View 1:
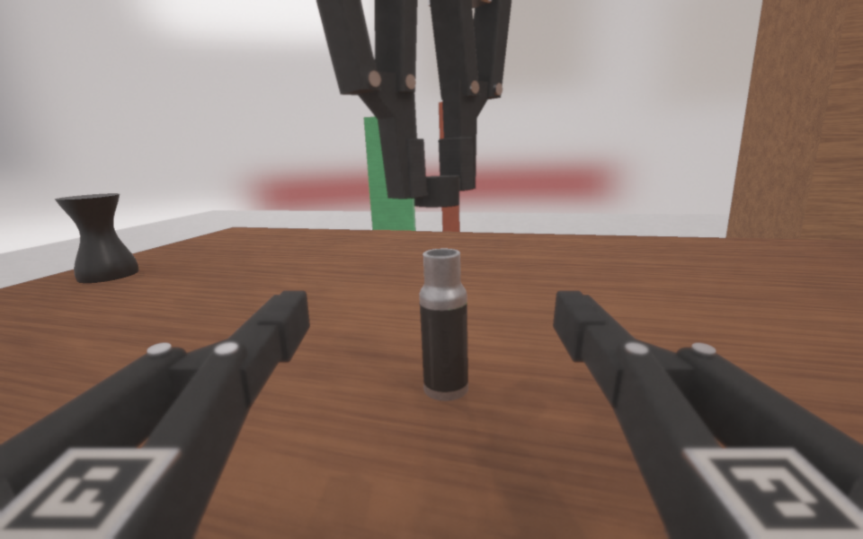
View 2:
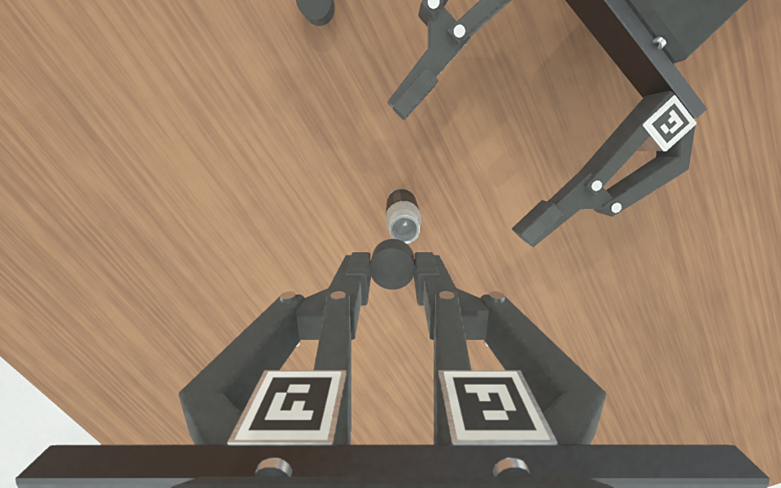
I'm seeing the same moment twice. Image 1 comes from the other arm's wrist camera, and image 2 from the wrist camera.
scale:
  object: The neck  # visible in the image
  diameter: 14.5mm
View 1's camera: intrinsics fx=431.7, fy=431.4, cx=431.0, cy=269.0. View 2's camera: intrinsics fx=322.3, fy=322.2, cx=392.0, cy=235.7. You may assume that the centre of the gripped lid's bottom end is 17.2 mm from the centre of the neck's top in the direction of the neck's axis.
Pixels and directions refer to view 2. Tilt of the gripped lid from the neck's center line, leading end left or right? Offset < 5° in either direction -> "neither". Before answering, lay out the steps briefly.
Leading end at (393, 258)
10 mm back along its center line: (392, 268)
If it were straight, that would be at (393, 267)
The difference has a component of 1.0 px left
At about 2.47 px/mm, that's 1.0 / 2.47 = 0.4 mm
Its rear end leans asin(0.4 / 10) = 2° that way, so its leading end points right
Answer: neither

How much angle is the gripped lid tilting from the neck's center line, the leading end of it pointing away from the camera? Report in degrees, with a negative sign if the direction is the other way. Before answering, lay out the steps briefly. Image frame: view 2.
If it were straight, the gripped lid would be seen about 22° from end-on
It's seen about 24° from end-on
Its rear end leans 24 - 22 = 2° farther from the camera, so its leading end points closer to the camera
Answer: -2

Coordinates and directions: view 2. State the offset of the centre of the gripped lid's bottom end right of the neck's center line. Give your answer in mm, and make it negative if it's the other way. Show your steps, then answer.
Leading end at (393, 258), neck at (404, 229)
Gap along the axis ≈ 17.2 mm
Pushed straight on, it lands at (393, 244)
Its miss has a component of 12.5 px left
Scale that way ≈ 2.08 px/mm
Offset = 12.5 / 2.08 = 6.0 mm
Answer: -6.0

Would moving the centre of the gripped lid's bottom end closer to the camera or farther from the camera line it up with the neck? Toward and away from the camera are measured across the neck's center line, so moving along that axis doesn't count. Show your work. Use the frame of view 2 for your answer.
View 2: leading end at (393, 258), neck at (404, 229)
View 1: leading end at (436, 205), neck at (441, 252)
Let g be the gap along the axis, d the offset away from view 2's camera, and s the offset to the right in view 2
s ≈ -6.0 mm
In view 2 it looks 11.6 mm out along the axis: 0.3 g + 0.95 d + 0.06 s = 11.6
In view 1 it looks 18.9 mm out along the axis: 0.97 g + 0.16 d - 0.18 s = 18.9
Solving: g = 17.2 mm, d = 7.2 mm
Answer: closer

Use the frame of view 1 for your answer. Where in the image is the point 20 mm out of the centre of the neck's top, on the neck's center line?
(439, 201)

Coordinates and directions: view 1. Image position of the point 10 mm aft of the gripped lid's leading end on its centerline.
(436, 179)

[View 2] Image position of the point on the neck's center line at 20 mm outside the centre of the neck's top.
(406, 244)

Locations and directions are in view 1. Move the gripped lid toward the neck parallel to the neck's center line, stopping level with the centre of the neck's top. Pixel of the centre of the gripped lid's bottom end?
(438, 247)
